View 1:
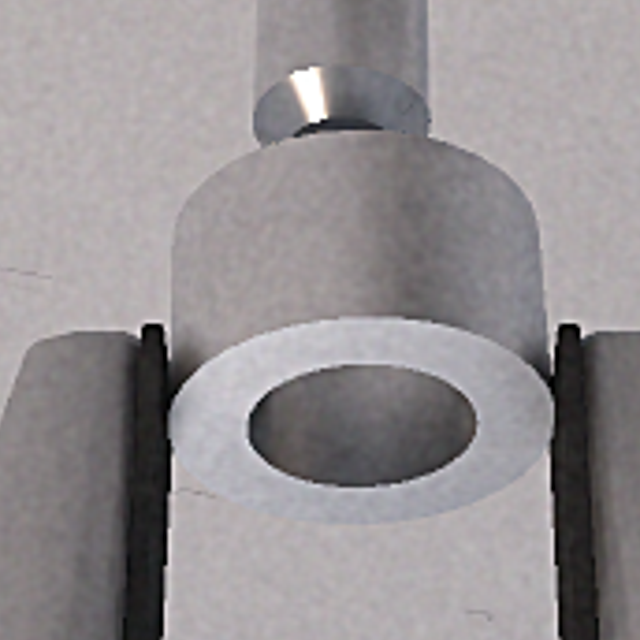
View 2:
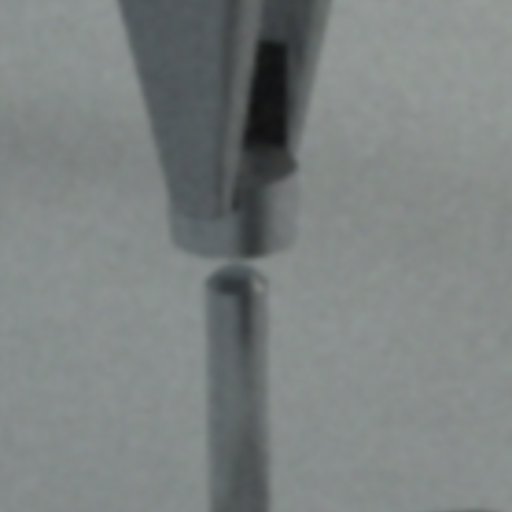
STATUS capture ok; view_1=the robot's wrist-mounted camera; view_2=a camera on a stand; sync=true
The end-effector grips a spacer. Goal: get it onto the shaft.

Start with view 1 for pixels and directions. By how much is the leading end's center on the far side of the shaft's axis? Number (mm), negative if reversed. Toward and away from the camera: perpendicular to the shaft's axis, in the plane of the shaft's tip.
0.2
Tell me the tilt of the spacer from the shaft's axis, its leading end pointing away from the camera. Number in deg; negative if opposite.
1.0
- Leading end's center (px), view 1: (355, 243)
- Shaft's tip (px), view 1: (341, 151)
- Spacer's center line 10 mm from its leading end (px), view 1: (360, 395)
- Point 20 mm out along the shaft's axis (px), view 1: (339, 456)
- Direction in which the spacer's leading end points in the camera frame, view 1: [-0.03, -0.83, 0.56]
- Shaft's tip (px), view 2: (236, 270)
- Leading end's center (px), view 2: (233, 235)
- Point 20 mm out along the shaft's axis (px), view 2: (235, 151)
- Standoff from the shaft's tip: 6.2 mm
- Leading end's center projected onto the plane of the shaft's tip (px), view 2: (233, 272)
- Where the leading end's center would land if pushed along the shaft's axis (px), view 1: (355, 153)
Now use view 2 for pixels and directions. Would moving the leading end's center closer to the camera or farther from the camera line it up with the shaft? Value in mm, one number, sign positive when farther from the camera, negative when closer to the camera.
0.7
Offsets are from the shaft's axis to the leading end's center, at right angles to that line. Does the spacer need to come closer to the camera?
No.
